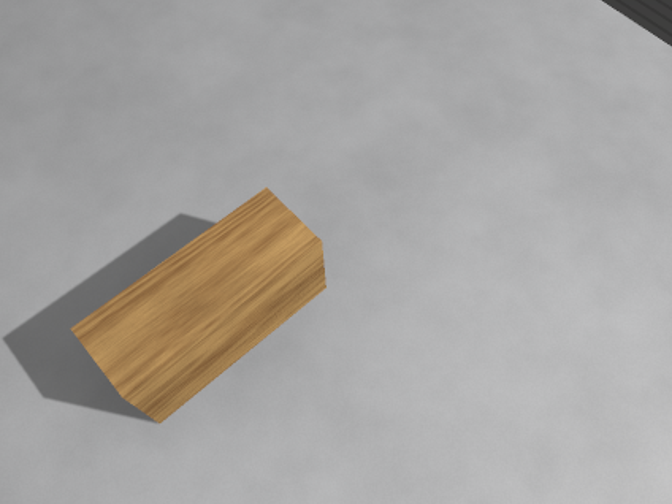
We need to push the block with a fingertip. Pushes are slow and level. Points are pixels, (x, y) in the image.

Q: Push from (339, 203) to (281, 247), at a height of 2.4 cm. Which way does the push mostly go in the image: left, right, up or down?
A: left

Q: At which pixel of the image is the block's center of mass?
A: (212, 305)

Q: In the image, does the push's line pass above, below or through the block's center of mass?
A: Through it

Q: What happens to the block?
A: It slides along with almost no turn.
